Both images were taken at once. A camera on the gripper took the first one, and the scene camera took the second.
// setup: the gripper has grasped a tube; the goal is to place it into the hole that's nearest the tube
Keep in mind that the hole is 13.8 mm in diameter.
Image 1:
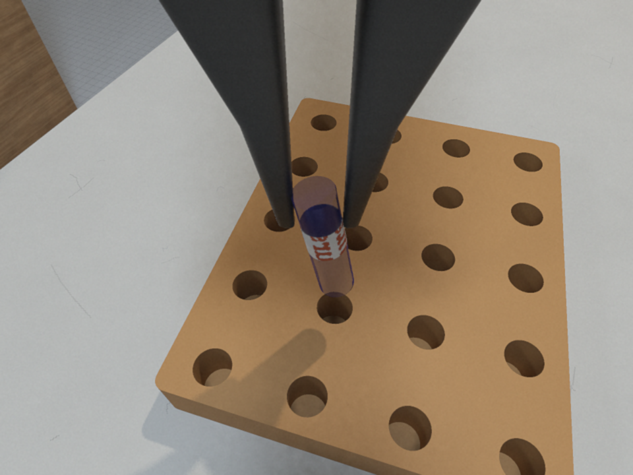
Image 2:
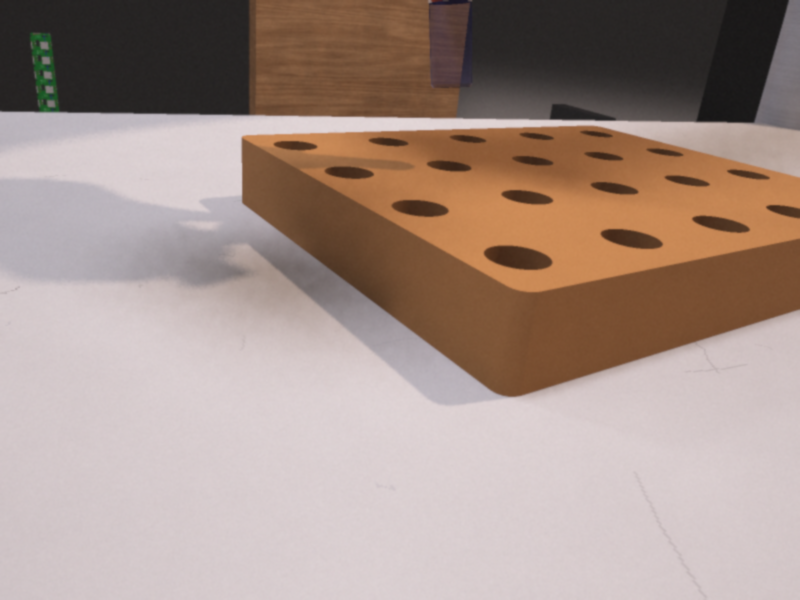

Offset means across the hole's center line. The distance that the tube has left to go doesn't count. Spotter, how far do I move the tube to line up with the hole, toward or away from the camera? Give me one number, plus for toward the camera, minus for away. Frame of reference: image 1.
-3.2 mm

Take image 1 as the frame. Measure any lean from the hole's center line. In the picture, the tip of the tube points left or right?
right

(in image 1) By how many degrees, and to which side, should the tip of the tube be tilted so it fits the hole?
10° to the left
